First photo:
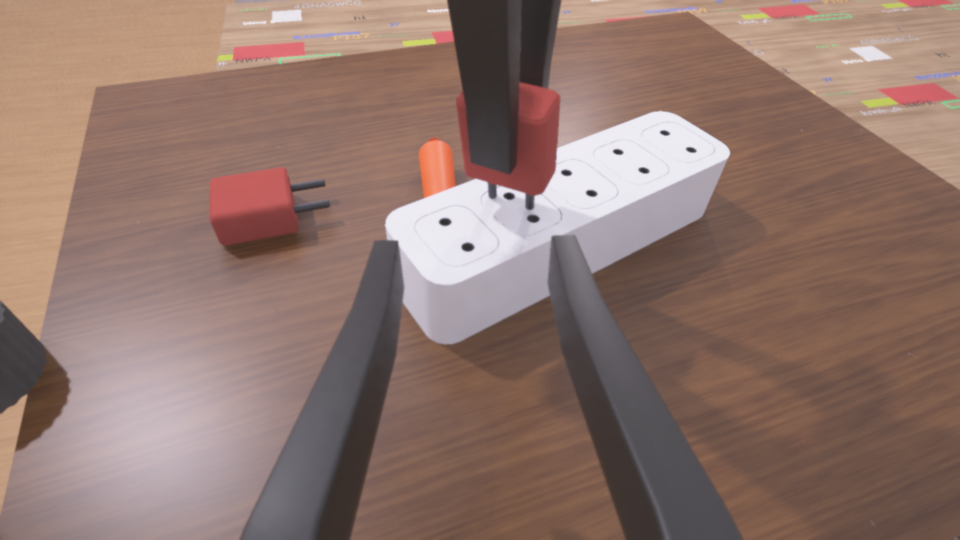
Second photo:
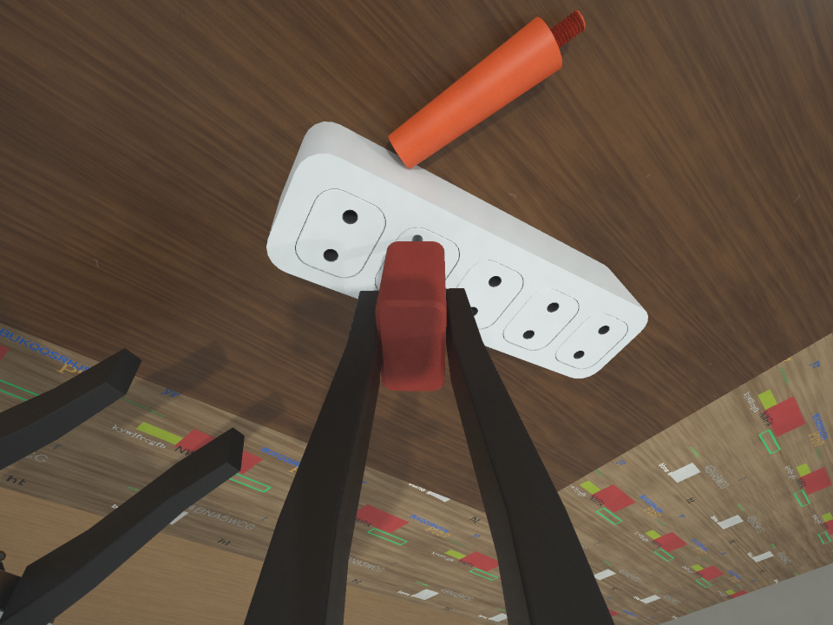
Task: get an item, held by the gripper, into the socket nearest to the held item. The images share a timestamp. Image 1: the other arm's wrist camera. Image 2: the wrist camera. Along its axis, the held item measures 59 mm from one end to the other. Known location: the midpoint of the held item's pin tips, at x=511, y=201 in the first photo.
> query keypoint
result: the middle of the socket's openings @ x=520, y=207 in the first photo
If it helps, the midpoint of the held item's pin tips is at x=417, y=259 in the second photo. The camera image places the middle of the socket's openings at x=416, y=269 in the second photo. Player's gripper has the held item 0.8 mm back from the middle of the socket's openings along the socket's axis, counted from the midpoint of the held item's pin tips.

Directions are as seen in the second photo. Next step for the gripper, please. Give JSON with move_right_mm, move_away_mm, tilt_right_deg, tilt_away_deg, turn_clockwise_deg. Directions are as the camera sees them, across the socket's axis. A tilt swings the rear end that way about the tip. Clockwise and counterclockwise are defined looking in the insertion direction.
{"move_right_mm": -1.4, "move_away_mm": 5.1, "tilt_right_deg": 9, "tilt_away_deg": 4, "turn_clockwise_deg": 31}
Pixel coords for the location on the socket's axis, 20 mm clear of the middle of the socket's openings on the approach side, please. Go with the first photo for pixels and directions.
x=524, y=172
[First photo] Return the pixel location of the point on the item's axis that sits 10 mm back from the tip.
x=510, y=186
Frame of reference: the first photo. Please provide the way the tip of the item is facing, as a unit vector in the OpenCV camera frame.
[0.07, 0.59, 0.81]
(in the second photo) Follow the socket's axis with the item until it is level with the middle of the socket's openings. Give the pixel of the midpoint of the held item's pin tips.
x=417, y=258
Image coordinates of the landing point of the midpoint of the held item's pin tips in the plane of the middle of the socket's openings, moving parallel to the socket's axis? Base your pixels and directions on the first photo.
x=511, y=203
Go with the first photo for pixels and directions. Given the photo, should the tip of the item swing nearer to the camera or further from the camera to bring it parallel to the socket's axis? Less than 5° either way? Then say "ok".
nearer
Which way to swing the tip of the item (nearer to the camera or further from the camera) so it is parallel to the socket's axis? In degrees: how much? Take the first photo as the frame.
nearer, 8°
